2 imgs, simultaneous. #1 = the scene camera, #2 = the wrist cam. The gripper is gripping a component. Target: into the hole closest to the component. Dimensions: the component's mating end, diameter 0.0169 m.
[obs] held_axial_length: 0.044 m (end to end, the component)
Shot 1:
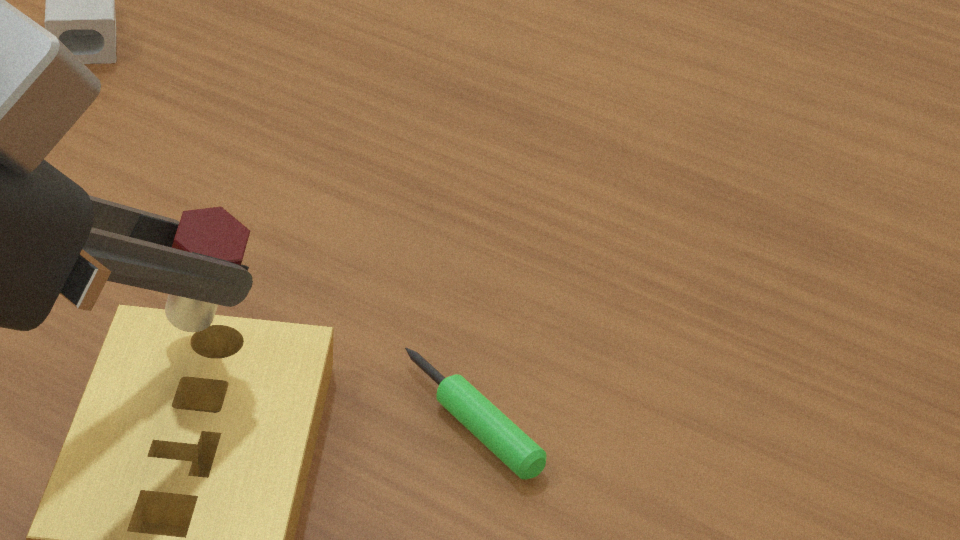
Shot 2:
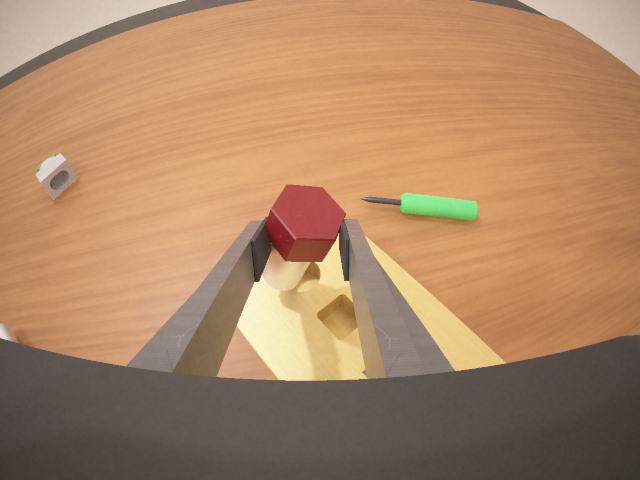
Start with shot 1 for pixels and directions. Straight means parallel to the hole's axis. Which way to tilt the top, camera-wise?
Away from the camera.
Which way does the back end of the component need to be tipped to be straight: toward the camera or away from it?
The back end needs to be tipped away from the camera.
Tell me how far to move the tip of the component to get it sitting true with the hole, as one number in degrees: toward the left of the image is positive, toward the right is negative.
-11.3°
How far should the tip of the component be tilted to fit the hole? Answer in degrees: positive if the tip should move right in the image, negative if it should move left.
+11.3°
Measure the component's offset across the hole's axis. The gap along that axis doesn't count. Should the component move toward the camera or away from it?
toward
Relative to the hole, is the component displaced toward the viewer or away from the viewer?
Away from the viewer
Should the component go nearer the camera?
Yes
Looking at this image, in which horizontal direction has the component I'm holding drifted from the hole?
To the left.
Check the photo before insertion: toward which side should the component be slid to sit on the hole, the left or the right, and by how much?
The right, 9.2 mm
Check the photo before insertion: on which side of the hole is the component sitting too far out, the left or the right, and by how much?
The left, 9.2 mm
